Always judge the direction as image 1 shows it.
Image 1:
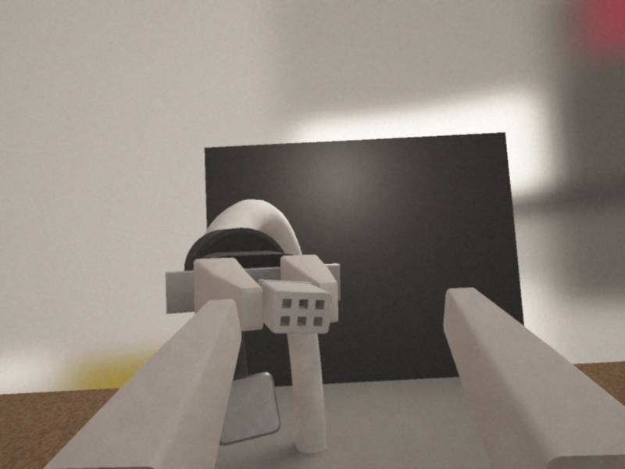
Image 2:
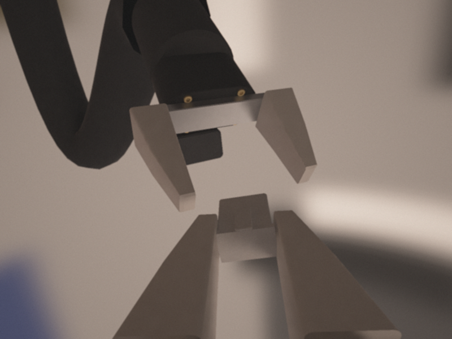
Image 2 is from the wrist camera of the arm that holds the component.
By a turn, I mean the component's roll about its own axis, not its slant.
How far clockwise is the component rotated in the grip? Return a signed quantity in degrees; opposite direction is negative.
6
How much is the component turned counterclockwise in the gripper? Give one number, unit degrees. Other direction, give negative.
-6
